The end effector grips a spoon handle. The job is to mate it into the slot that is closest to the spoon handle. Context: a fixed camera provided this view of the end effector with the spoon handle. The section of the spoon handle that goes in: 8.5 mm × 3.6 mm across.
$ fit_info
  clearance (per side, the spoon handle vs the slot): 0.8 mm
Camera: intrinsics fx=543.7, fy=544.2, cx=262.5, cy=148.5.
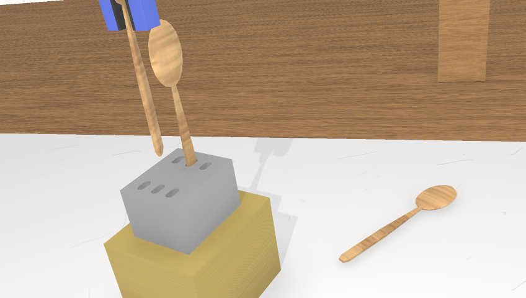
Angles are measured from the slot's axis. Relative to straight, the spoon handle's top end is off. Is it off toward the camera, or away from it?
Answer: toward
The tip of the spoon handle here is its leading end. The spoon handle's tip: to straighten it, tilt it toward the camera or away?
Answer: Toward, by 3°.
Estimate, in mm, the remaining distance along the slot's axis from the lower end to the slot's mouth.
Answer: 27 mm
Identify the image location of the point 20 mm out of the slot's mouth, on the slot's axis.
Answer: (165, 165)
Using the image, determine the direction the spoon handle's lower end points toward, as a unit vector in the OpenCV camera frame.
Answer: [0.11, 0.85, 0.52]
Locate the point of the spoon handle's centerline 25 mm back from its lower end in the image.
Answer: (151, 117)
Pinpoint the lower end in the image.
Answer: (160, 154)
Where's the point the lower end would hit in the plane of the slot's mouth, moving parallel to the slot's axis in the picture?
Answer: (170, 191)
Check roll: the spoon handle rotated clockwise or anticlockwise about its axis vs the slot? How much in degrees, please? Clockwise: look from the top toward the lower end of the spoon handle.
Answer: Hard to tell from this view: probably between 17° anticlockwise and 50° anticlockwise. A closer look or another angle would help.
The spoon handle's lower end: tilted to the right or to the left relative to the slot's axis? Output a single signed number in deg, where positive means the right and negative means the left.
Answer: -1
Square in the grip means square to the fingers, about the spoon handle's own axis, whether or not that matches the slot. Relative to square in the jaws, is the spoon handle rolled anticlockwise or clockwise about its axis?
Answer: Anticlockwise
